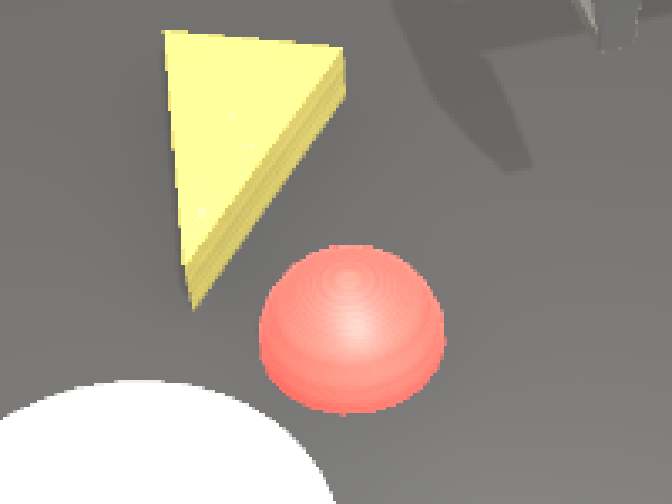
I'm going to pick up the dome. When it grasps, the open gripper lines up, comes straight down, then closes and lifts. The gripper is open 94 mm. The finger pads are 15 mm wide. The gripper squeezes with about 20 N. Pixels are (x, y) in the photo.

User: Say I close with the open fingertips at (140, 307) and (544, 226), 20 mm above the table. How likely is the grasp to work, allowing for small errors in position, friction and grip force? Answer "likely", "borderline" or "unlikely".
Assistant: unlikely
